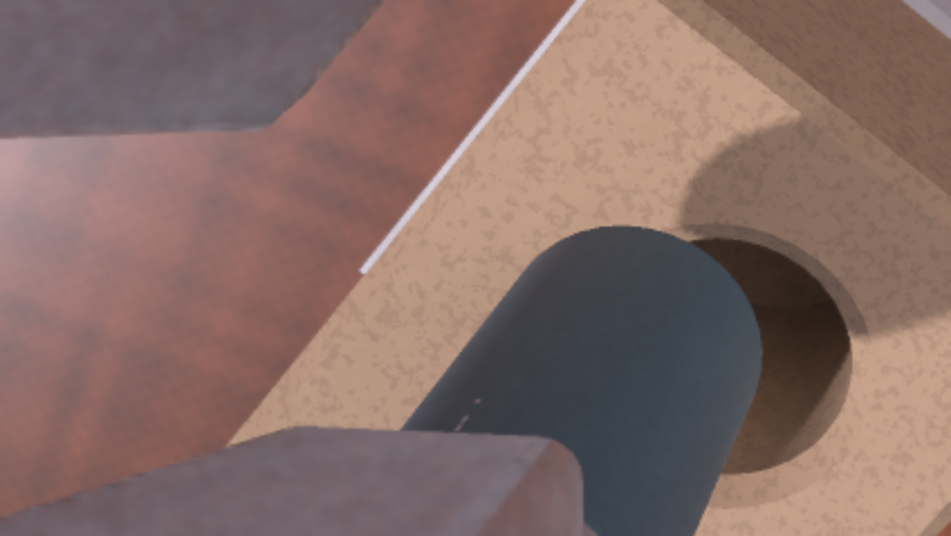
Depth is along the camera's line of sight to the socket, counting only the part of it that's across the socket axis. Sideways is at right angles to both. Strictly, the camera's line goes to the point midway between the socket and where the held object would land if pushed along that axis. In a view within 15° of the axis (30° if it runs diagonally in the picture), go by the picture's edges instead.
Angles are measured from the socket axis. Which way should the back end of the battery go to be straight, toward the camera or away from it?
Toward the camera, by 1.6°.
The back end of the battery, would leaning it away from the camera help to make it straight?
No
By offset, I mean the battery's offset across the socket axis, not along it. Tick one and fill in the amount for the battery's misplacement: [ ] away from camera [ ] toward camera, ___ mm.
Toward camera, 5 mm
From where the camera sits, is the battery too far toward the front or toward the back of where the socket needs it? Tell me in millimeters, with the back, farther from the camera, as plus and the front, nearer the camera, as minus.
-5 mm
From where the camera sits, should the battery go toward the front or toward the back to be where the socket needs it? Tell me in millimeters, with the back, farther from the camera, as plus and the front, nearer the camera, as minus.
+5 mm
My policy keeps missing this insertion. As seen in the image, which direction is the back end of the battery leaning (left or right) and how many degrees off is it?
Left, 1.9 degrees
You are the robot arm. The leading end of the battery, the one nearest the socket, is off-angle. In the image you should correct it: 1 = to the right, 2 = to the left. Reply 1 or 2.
2
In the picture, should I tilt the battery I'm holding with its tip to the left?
Yes
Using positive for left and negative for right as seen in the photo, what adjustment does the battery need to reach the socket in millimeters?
-6 mm
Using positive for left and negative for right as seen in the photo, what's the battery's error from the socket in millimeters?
+6 mm
